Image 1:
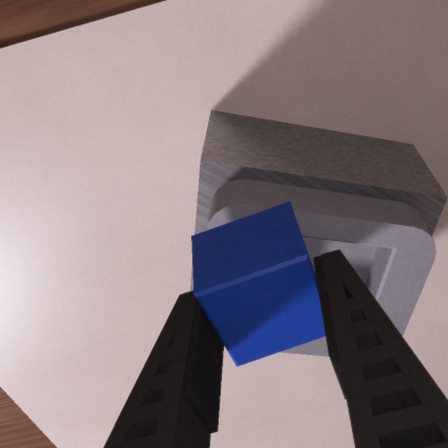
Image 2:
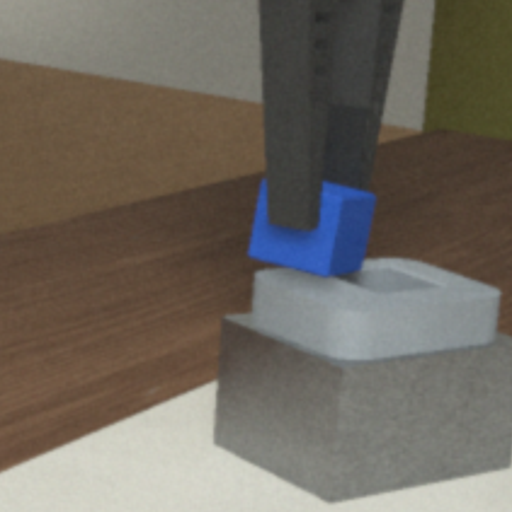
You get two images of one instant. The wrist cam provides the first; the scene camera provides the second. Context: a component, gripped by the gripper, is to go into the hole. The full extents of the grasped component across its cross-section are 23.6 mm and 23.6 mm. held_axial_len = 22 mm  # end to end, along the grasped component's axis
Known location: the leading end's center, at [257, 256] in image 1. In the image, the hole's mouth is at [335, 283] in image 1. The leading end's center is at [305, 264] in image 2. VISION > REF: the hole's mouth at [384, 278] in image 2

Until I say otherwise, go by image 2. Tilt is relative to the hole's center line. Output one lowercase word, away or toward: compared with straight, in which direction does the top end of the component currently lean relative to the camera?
away
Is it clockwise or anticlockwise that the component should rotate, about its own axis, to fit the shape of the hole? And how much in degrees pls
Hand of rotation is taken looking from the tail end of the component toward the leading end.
Clockwise, 27 degrees
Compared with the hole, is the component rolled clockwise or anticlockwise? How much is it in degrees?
Anticlockwise, 27 degrees
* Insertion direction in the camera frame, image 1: [-0.08, -0.60, 0.79]
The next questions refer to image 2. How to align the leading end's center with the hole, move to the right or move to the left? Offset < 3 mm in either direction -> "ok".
Right
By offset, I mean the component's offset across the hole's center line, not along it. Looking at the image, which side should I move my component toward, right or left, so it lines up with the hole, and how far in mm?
Right, 22.0 mm
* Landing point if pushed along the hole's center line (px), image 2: [304, 278]
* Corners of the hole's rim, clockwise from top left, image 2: [322, 271], [390, 265], [447, 285], [379, 293]
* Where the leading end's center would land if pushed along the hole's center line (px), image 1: [257, 247]
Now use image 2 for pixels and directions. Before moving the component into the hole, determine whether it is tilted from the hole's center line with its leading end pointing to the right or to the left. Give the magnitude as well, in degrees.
Left, 6 degrees
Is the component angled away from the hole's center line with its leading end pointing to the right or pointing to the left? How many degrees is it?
Left, 6 degrees
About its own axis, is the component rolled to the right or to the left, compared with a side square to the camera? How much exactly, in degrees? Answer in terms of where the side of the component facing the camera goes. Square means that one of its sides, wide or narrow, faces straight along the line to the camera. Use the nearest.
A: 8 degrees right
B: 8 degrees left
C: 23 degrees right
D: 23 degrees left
D
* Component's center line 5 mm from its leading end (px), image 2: [308, 246]
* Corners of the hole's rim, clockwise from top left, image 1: [298, 237], [393, 250], [367, 322], [281, 313]
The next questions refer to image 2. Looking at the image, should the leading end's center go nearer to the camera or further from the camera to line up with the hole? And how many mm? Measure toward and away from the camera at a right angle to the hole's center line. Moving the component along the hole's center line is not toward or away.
Further, 7.9 mm
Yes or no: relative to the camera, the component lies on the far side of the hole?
No
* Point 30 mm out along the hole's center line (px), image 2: [394, 172]
